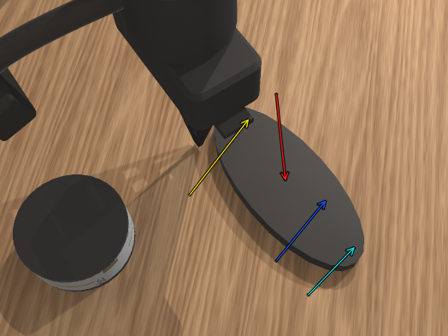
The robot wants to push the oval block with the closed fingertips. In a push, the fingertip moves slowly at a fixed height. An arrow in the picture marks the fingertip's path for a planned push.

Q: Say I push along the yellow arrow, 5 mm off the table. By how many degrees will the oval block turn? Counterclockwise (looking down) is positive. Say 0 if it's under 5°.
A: -24
